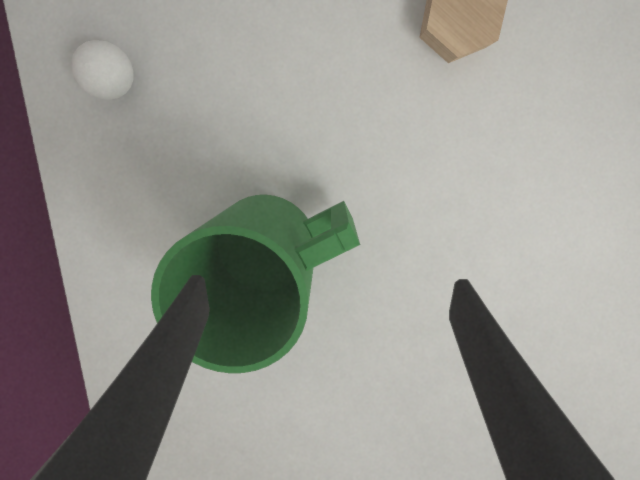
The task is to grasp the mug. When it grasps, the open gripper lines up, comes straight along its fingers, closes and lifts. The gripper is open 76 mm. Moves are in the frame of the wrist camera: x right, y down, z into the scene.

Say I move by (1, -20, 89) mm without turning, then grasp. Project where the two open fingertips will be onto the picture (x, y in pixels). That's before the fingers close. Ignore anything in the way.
(255, 234) and (398, 235)

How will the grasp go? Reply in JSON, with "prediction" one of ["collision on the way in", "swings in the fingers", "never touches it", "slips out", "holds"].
{"prediction": "holds"}
